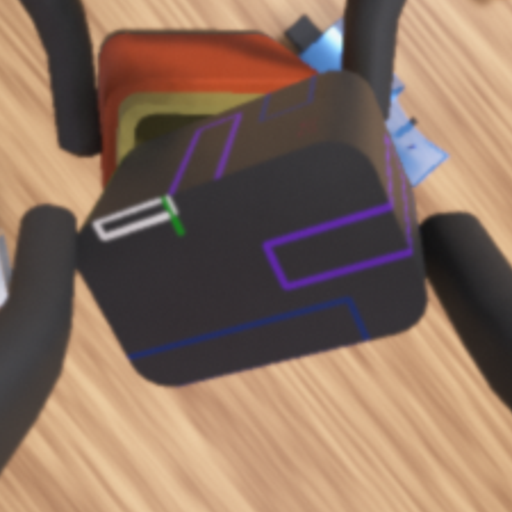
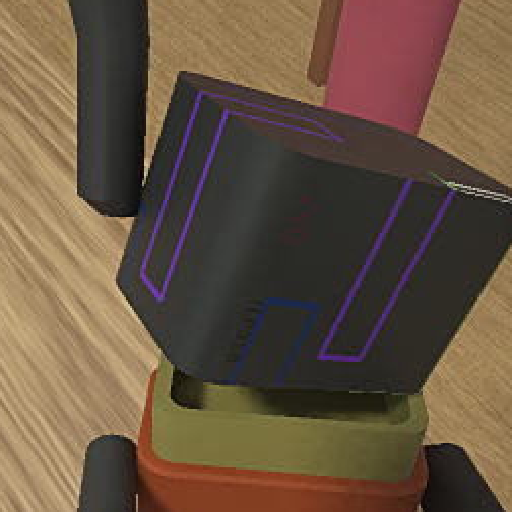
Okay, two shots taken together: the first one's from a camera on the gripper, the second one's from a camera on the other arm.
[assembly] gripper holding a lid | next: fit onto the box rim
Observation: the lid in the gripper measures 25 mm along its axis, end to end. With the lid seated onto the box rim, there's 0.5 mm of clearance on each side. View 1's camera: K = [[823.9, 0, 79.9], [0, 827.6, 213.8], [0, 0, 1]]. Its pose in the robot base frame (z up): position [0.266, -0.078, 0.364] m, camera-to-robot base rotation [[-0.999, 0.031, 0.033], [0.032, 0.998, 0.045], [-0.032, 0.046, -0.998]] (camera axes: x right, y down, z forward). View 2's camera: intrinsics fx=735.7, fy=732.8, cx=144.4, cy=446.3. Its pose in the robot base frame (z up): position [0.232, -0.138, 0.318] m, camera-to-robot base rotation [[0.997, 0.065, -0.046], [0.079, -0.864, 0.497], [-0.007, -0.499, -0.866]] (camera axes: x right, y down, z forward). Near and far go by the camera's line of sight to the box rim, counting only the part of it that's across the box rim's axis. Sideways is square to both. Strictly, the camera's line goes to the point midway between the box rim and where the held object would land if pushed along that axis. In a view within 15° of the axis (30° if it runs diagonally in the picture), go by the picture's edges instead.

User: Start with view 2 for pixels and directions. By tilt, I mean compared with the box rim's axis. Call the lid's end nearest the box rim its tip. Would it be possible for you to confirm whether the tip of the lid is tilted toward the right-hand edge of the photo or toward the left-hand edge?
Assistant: It is tilted toward the left-hand edge.

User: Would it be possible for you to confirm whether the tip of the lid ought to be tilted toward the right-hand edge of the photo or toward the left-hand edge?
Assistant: It ought to be tilted toward the right-hand edge.

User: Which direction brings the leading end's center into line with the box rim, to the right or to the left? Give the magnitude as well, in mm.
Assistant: 3.0 mm right

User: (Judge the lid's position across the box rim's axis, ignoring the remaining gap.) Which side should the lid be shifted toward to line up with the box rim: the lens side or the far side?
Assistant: the far side

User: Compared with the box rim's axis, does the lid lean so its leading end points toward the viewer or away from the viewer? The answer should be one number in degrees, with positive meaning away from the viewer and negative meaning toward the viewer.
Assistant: -9

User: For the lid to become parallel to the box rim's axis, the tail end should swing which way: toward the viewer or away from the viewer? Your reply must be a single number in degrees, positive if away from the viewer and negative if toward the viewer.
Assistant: -9

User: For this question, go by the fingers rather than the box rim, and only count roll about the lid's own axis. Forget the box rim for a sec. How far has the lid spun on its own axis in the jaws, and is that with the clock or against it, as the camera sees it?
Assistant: 29 degrees against the clock

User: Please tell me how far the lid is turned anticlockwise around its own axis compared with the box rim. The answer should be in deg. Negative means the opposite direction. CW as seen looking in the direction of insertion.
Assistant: 28

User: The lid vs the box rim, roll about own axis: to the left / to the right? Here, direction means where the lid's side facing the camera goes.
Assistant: Right
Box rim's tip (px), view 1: (232, 177)
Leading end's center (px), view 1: (260, 187)
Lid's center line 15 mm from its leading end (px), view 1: (249, 236)
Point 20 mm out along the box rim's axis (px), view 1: (258, 224)
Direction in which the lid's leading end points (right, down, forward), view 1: [0.29, -0.45, 0.84]
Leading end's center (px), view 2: (270, 332)
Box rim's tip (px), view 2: (287, 370)
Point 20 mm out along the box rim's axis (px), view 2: (309, 234)
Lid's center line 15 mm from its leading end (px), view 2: (319, 225)
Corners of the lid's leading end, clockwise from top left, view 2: (103, 269), (330, 297), (436, 396), (181, 384)
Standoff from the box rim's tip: 6.1 mm
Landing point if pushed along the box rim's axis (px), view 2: (264, 370)
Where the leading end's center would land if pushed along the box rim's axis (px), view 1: (253, 175)
